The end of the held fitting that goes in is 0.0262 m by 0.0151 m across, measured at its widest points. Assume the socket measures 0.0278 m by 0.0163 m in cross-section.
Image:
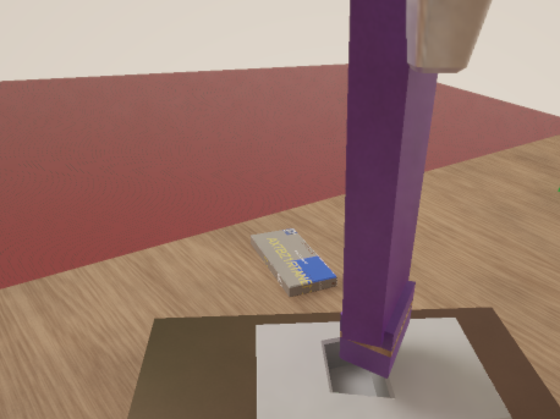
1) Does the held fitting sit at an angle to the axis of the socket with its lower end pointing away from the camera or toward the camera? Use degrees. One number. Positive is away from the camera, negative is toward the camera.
-1
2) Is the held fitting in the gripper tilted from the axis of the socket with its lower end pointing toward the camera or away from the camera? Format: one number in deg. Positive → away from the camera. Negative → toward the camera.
-1
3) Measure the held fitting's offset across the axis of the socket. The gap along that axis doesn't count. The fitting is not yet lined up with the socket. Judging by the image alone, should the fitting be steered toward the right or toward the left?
Toward the left
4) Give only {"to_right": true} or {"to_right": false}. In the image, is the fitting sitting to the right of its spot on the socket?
{"to_right": true}
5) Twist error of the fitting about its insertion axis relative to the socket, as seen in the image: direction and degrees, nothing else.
clockwise 29°
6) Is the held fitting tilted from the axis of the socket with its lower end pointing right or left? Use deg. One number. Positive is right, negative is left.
3
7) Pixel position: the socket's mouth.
(354, 363)
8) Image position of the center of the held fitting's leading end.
(374, 345)
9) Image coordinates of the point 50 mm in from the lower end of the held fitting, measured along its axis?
(390, 170)
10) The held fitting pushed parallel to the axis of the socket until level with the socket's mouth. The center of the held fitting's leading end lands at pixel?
(371, 362)
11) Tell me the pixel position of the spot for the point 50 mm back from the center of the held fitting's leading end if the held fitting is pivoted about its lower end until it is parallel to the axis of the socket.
(404, 173)
